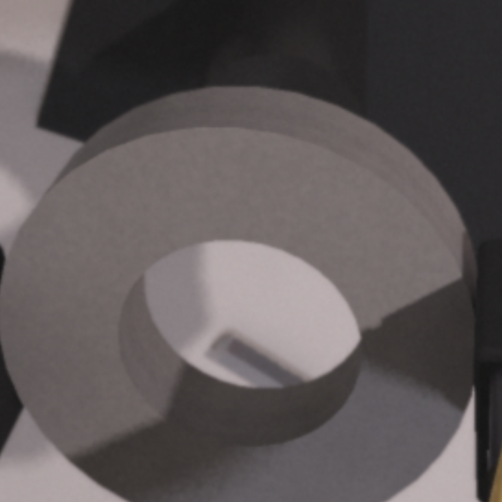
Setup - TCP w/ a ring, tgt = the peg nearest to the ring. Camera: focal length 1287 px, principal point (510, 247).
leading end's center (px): (258, 294)
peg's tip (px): (279, 134)
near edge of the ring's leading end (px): (286, 89)
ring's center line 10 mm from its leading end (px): (241, 345)
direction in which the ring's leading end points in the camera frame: [-0.01, -0.46, 0.89]
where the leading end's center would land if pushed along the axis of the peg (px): (278, 137)
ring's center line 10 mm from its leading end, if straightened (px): (250, 352)

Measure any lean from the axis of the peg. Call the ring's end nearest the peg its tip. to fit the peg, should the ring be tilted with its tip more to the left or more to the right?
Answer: left

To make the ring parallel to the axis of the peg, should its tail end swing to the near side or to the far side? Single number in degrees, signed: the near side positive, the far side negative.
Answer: -4

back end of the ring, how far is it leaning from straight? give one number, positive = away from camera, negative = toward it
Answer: -4°

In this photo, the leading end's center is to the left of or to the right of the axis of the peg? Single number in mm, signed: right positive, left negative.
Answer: 0.0

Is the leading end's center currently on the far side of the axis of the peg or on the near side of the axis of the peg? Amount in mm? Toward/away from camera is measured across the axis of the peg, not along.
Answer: far side, 0.4 mm

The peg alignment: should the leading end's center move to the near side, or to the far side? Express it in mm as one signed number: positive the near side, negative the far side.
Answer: +0.4
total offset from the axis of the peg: 0.4 mm
